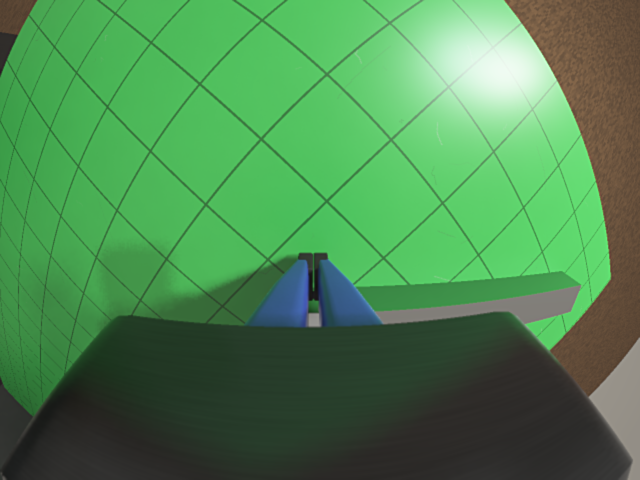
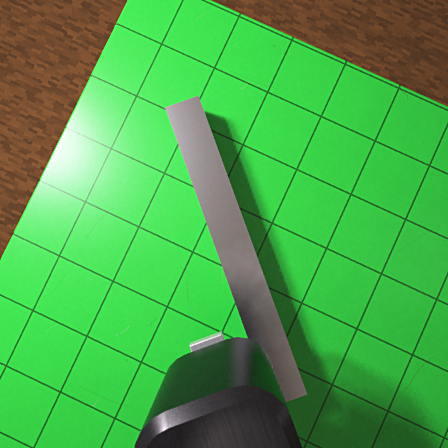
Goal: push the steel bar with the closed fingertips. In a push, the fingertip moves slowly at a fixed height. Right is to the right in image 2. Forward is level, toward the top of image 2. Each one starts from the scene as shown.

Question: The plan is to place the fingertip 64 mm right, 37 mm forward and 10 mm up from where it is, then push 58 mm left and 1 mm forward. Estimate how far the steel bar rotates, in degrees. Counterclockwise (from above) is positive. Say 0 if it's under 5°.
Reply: -15

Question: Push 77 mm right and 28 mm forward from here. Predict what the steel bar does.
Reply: It slides, and turns counterclockwise by about 30° (seen from above).

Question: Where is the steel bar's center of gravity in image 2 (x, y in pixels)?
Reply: (234, 247)

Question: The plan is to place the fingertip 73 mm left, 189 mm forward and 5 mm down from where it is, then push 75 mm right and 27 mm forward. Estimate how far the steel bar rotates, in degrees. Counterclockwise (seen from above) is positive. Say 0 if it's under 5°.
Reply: -26

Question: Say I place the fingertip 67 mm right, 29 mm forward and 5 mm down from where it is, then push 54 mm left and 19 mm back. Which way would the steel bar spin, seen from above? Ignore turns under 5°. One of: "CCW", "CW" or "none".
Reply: CW

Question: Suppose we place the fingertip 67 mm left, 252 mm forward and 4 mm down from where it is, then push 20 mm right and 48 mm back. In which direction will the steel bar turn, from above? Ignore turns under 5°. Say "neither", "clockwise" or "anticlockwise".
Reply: neither

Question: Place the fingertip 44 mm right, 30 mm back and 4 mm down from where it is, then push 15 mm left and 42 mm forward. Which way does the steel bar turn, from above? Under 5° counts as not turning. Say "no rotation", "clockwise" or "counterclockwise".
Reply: no rotation

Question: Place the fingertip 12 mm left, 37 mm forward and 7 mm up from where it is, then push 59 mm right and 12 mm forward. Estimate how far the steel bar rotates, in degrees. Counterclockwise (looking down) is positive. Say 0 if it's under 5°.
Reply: 23

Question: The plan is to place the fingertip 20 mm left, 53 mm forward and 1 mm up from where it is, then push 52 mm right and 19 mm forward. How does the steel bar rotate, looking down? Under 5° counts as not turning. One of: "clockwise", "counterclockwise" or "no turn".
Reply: counterclockwise
